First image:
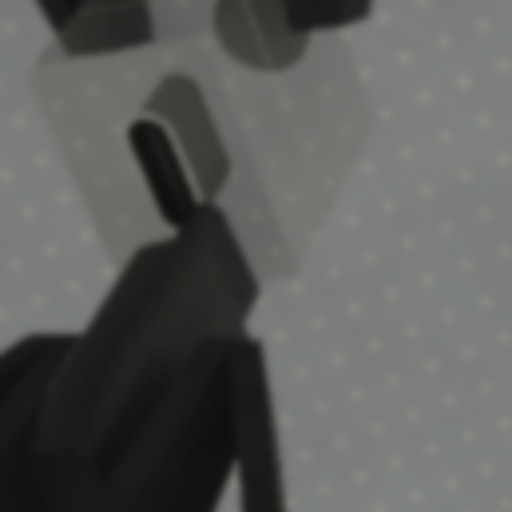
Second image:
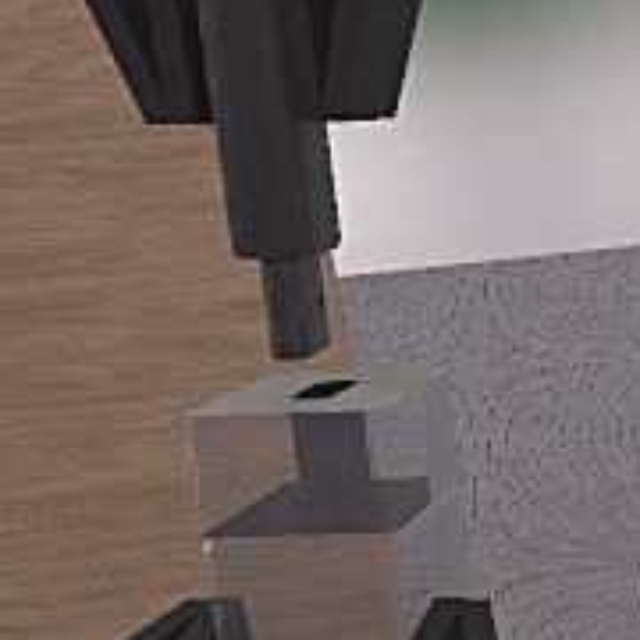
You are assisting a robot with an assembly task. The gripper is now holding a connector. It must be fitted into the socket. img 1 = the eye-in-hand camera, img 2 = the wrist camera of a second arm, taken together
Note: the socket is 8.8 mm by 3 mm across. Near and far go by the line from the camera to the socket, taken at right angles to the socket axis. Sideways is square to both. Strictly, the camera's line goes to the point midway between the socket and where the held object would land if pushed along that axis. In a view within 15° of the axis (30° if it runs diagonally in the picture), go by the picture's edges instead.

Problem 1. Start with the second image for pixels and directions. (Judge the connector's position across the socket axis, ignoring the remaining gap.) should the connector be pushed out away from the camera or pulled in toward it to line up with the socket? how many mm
pulled in toward the camera, 6 mm
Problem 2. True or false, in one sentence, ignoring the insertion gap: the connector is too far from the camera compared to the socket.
True, it is too far from the camera.
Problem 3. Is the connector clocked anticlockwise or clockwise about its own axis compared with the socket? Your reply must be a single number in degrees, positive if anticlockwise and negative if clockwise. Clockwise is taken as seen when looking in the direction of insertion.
+3
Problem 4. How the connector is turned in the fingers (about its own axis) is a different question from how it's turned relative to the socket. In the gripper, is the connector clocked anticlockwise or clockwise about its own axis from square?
Anticlockwise
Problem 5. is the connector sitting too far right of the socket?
no
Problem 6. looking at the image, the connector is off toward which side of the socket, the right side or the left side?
the left side
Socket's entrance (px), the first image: (165, 175)
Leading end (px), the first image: (226, 252)
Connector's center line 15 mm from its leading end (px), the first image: (158, 371)
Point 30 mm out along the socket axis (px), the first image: (3, 423)
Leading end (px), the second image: (302, 353)
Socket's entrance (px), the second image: (324, 390)
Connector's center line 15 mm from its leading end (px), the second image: (273, 134)
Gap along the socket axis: 2 mm
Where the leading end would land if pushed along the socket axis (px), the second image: (306, 379)
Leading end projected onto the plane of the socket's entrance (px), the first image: (234, 238)
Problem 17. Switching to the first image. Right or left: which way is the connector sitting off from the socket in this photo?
right
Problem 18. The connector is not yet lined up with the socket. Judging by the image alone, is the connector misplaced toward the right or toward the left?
Toward the right
